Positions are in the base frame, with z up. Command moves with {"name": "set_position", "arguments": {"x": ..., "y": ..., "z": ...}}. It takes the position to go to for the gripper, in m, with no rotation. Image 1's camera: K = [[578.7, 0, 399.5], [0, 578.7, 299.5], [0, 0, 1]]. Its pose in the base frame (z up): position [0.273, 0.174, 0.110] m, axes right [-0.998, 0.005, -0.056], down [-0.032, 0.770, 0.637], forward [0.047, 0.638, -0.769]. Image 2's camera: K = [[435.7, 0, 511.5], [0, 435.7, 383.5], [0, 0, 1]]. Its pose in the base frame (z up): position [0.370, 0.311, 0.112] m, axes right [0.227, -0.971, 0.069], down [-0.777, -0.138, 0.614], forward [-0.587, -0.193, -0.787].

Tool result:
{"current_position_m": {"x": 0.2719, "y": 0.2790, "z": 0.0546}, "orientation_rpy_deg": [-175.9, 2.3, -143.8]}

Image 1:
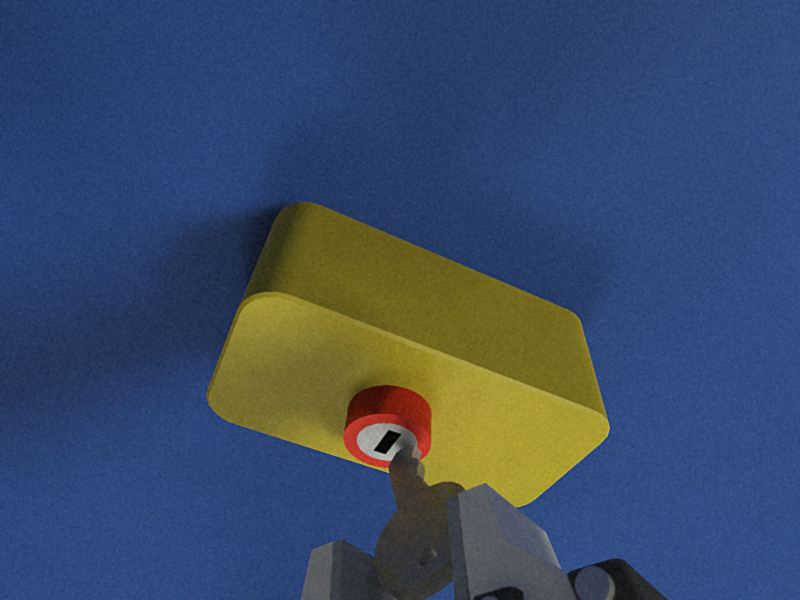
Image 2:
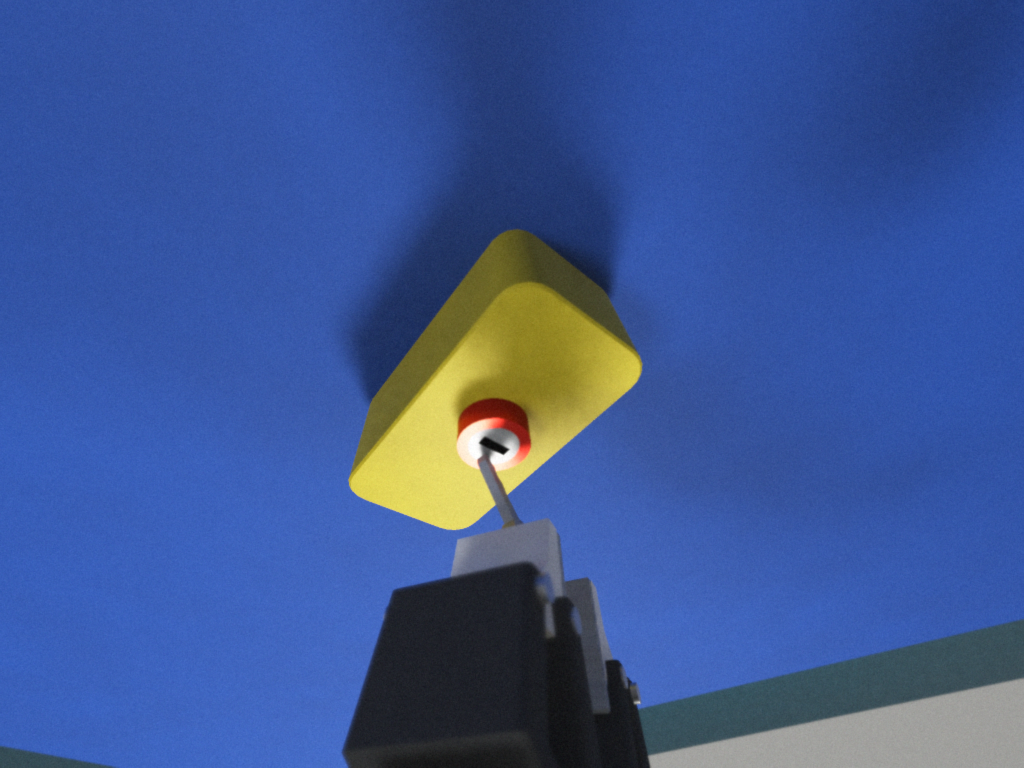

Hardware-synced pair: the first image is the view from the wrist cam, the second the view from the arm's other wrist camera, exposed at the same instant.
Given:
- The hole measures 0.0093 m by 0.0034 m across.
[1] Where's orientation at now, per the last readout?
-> [-175.9, 2.3, -143.8]
